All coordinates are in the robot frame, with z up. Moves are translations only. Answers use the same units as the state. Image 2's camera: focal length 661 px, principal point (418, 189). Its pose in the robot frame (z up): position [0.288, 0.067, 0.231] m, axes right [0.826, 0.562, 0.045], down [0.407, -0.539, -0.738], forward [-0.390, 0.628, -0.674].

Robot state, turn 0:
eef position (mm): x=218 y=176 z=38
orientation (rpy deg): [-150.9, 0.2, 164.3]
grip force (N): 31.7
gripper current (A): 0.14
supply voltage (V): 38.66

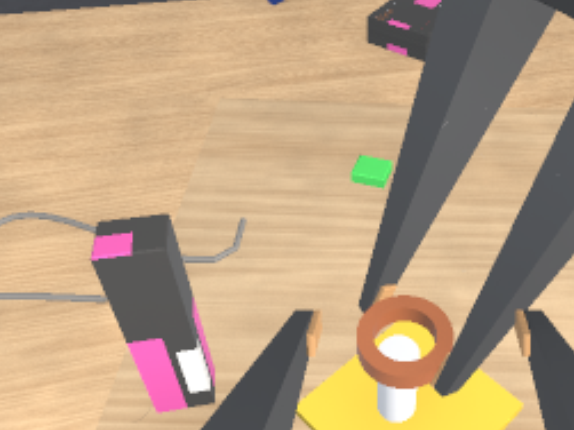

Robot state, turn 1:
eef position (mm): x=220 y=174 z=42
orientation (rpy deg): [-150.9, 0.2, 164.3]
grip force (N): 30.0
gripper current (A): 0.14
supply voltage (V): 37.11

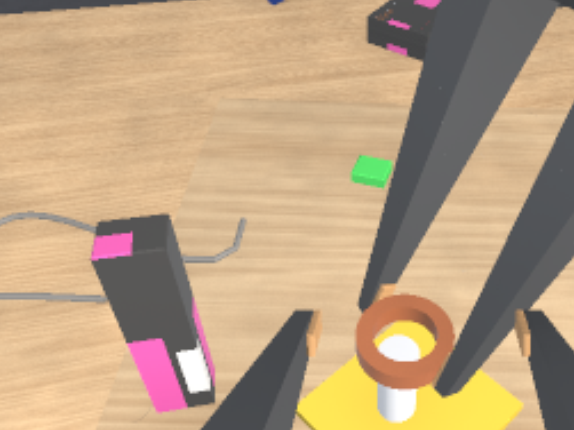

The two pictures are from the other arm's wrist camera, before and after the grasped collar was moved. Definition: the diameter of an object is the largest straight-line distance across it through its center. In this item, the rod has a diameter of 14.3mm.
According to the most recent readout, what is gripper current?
0.14 A
